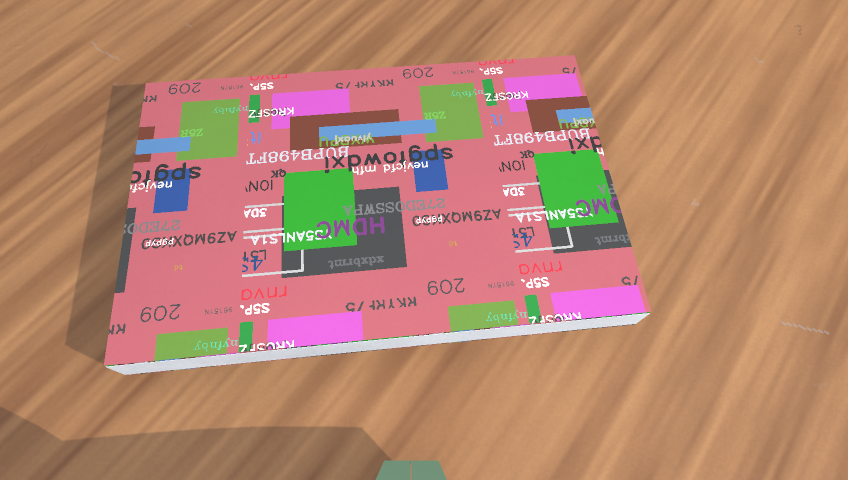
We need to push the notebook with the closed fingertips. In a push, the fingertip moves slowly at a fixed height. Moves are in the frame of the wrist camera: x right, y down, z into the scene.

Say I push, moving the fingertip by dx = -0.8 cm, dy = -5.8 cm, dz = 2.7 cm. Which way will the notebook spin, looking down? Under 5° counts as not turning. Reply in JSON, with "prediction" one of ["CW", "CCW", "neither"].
{"prediction": "neither"}
